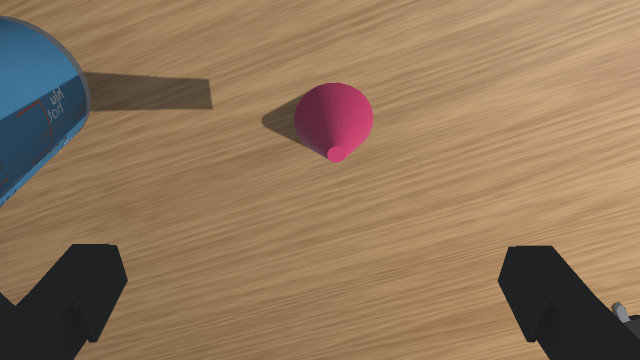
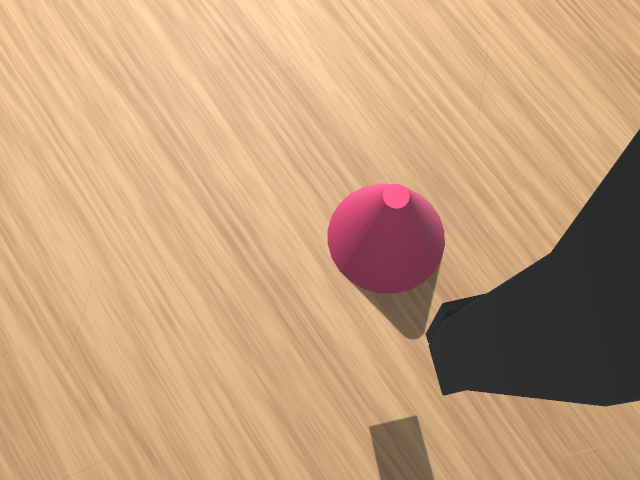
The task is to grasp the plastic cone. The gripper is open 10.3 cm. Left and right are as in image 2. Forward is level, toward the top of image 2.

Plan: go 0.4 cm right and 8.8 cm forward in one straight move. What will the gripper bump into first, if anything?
Nothing
